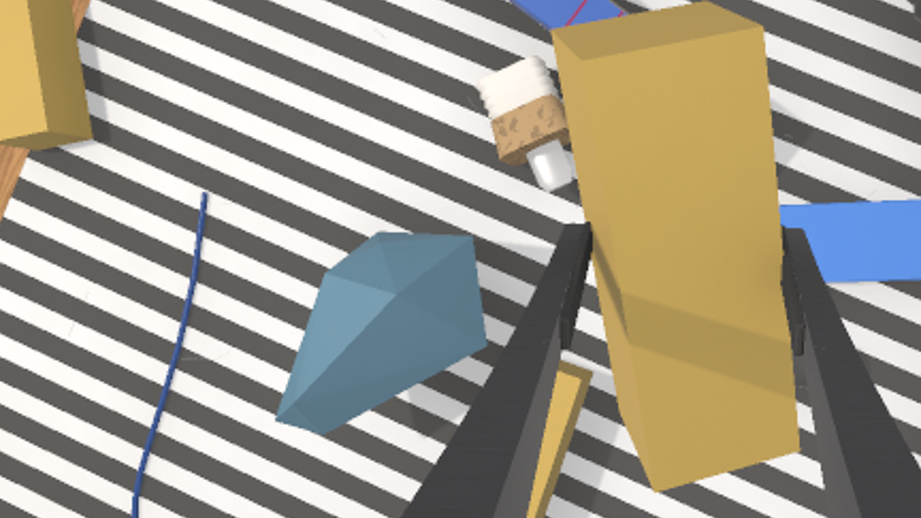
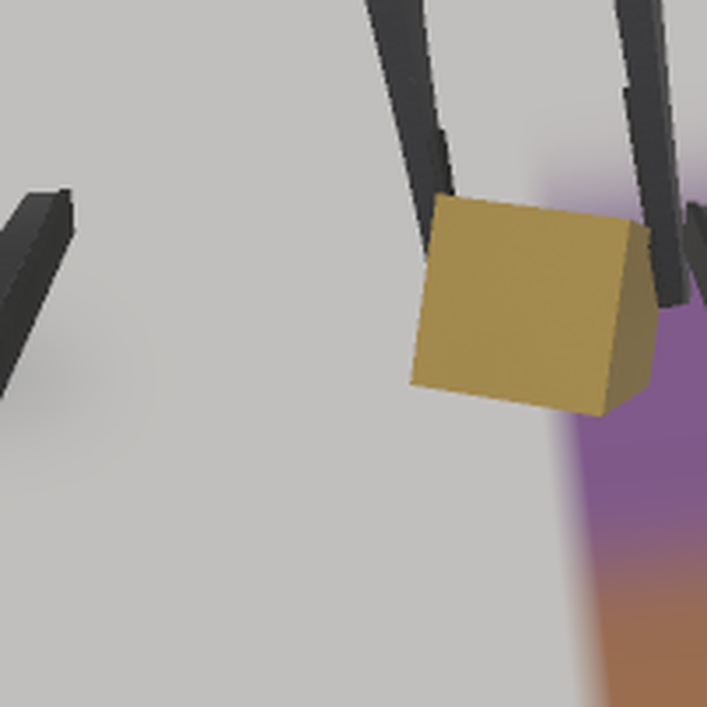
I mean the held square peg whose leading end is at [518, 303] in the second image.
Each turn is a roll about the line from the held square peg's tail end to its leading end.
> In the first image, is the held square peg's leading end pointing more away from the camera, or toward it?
away
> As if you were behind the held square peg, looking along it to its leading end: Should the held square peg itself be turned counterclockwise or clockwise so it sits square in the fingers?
clockwise
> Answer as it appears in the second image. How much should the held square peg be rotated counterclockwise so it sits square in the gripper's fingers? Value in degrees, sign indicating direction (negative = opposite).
17
